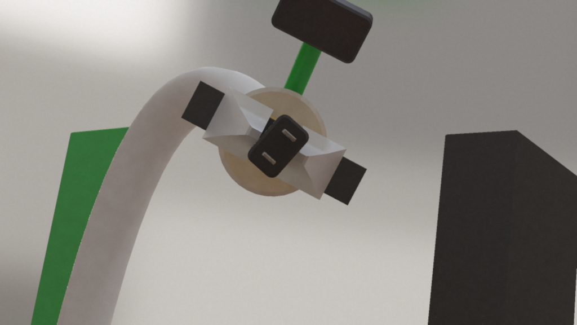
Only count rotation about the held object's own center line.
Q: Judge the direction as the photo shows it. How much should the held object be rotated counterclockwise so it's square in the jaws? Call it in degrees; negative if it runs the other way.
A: 14
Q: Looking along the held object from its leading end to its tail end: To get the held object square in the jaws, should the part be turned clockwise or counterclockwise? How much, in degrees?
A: 14 degrees counterclockwise
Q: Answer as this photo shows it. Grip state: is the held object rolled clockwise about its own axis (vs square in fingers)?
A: yes
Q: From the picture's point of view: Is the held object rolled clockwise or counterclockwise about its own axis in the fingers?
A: clockwise
